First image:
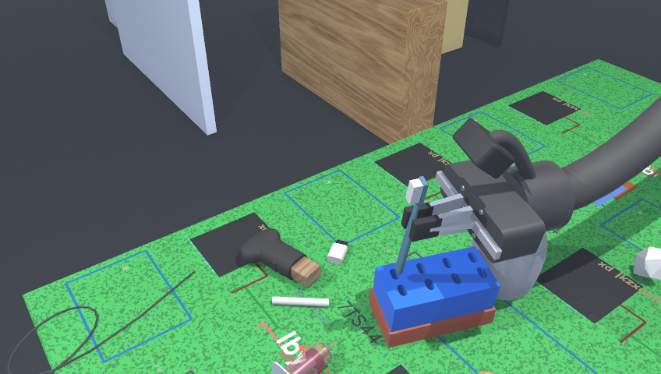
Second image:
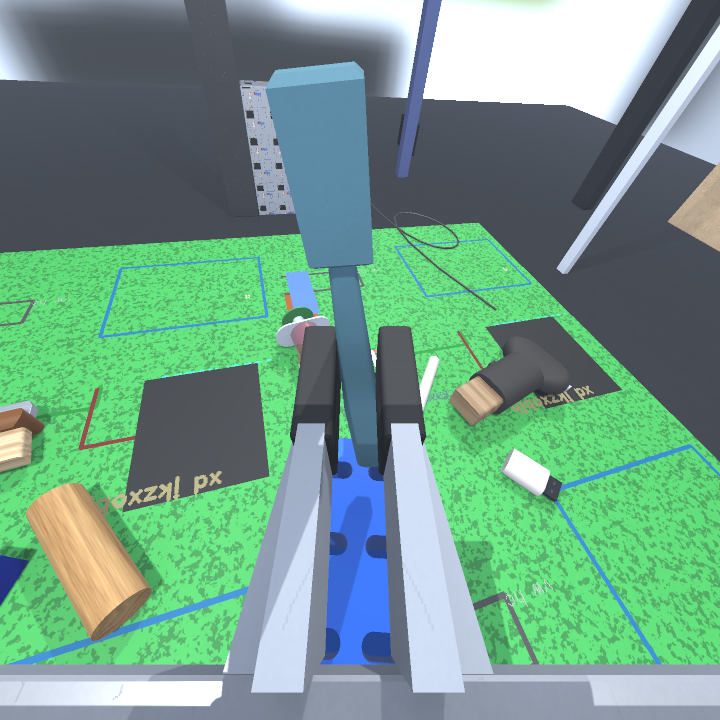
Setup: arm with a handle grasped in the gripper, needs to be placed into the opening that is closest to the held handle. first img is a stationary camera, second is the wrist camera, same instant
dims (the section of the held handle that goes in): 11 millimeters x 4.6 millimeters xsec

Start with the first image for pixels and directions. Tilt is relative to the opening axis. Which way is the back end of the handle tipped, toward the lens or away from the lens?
Toward the lens
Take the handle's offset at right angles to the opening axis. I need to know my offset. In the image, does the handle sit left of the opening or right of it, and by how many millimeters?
Right of it, 3.4 mm
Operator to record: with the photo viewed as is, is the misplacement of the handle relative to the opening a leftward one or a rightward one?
Rightward
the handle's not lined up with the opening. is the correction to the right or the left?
to the left
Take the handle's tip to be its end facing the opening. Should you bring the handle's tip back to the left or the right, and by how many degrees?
The right, 4°
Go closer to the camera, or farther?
Farther.
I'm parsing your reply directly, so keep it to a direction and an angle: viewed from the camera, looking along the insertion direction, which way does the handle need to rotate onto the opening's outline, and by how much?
clockwise 4°
